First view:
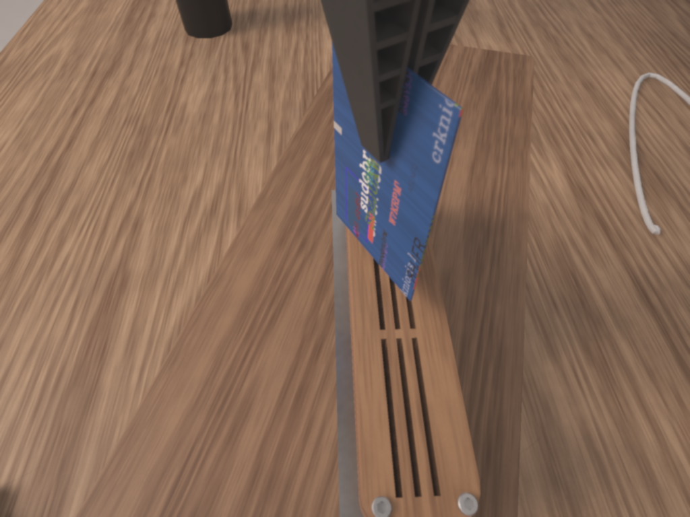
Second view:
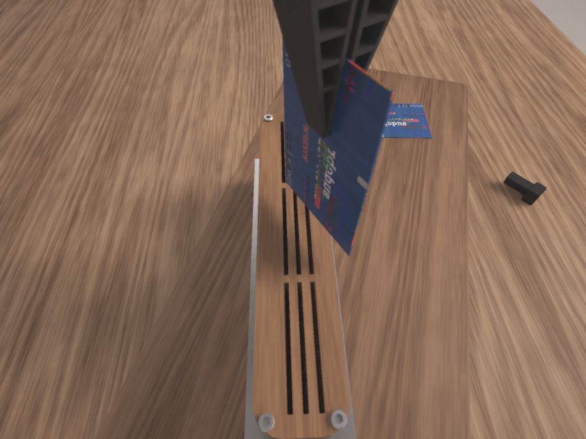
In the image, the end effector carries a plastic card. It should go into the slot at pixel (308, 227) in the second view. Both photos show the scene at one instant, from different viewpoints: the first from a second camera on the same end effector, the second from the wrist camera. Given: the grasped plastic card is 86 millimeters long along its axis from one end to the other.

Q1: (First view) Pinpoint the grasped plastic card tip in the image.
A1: [371, 254]
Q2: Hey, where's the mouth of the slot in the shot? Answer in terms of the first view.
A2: [377, 273]
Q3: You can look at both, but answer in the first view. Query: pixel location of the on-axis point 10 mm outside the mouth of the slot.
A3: [378, 260]
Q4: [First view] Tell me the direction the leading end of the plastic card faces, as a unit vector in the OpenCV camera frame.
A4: [0.00, 0.58, 0.82]
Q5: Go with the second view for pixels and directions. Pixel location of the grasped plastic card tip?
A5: [315, 216]
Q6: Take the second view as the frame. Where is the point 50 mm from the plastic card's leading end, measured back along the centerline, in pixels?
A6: [322, 139]
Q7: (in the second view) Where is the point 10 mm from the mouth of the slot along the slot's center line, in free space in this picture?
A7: [308, 216]
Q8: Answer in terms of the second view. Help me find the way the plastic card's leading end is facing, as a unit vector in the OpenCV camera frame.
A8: [0.00, 0.58, 0.82]
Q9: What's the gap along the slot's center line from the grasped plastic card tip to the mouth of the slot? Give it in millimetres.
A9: 12.0 mm
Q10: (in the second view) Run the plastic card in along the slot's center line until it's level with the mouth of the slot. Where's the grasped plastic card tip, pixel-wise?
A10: [314, 229]
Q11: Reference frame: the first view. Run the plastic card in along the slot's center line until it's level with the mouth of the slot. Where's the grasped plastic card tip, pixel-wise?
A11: [369, 270]
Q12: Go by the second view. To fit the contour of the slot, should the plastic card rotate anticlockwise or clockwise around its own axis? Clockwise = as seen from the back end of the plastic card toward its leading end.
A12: Clockwise
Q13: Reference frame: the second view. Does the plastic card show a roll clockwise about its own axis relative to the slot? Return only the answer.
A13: No
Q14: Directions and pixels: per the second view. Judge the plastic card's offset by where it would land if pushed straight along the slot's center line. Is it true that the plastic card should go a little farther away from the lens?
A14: Yes
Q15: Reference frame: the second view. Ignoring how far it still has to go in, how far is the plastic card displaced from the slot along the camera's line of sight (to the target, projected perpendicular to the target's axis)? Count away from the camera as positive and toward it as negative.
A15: -1.4 mm
